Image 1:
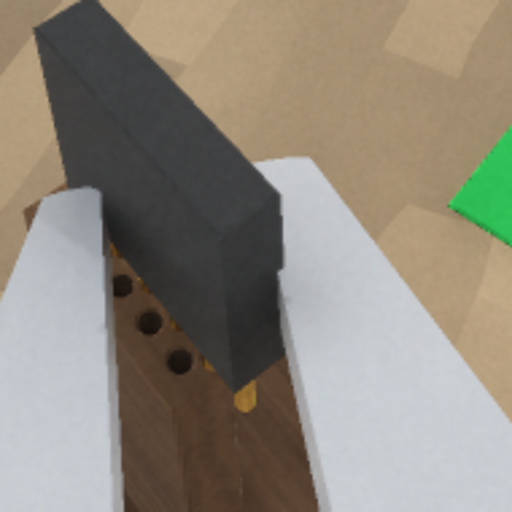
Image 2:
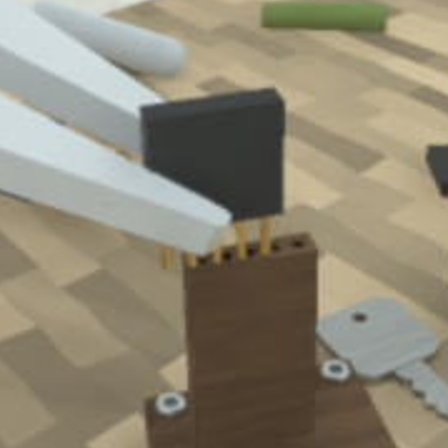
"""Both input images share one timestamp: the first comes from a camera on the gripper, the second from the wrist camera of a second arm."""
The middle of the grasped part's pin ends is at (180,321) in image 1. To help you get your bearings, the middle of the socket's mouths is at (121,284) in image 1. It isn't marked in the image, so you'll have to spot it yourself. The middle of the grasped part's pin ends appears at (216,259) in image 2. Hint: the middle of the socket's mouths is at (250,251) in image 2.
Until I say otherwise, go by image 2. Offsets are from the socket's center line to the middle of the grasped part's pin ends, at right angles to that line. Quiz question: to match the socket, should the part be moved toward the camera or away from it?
Away from it

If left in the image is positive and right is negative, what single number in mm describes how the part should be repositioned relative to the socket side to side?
-6.8 mm

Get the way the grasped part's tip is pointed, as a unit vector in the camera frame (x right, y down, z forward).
[0.03, 0.91, 0.42]

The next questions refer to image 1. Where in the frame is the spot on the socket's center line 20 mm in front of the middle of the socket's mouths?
(99,170)

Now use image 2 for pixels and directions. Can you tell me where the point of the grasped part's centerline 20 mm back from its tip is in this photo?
(214,172)

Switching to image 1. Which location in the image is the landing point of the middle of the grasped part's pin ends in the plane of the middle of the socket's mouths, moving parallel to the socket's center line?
(181,327)

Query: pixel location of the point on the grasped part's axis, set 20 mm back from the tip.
(164,207)

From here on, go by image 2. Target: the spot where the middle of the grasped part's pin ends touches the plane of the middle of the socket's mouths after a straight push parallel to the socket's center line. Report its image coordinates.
(217,263)

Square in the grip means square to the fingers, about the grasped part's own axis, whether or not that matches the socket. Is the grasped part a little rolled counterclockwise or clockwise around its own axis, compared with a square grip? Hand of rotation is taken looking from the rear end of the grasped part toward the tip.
counterclockwise

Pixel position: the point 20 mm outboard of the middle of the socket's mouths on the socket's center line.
(248,166)
